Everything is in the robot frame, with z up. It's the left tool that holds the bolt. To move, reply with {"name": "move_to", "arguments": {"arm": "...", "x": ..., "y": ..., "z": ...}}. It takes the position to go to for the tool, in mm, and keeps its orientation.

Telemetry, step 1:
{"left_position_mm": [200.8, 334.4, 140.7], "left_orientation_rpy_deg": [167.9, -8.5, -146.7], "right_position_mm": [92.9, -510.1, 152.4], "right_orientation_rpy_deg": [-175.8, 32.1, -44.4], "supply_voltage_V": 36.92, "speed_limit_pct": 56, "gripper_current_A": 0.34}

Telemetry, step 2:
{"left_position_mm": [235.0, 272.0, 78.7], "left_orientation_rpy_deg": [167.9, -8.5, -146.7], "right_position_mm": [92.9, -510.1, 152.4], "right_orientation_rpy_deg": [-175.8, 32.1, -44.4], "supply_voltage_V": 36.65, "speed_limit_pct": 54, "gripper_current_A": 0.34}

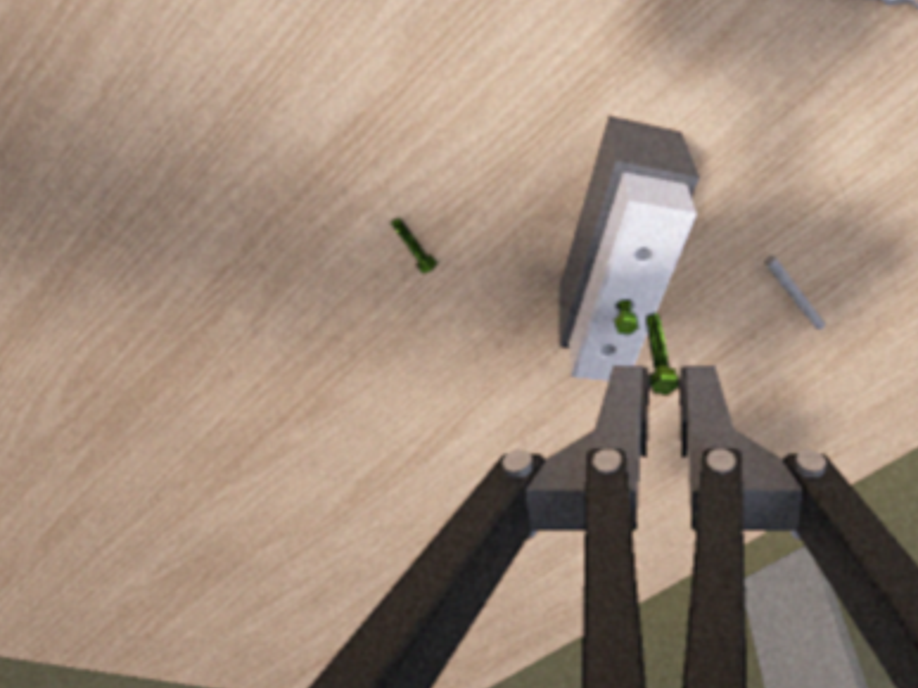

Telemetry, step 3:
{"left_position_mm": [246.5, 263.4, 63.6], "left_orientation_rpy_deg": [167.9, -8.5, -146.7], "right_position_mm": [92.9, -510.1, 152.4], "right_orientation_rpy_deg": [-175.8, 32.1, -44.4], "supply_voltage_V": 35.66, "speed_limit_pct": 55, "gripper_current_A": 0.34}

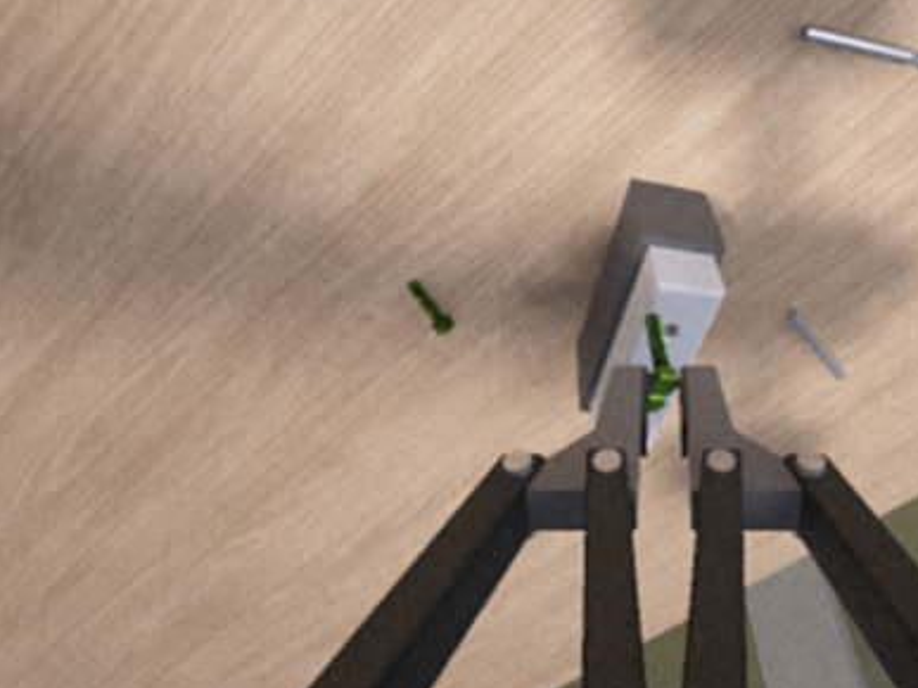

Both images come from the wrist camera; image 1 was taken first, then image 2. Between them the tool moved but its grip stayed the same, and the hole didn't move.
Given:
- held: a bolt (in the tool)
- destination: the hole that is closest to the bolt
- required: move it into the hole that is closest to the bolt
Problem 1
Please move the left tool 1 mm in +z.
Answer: {"name": "move_to", "arguments": {"arm": "left", "x": 246.5, "y": 263.4, "z": 64.6}}
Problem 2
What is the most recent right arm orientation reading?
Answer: [-175.8, 32.1, -44.4]
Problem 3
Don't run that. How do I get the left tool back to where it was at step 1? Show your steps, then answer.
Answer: Now at [246.5, 263.4, 63.6]
Move by [-45.7, 71.0, 77.1]
x: 246.5 - 45.7 = 200.8
y: 263.4 + 71.0 = 334.4
z: 63.6 + 77.1 = 140.7
Final answer: {"name": "move_to", "arguments": {"arm": "left", "x": 200.8, "y": 334.4, "z": 140.7}}
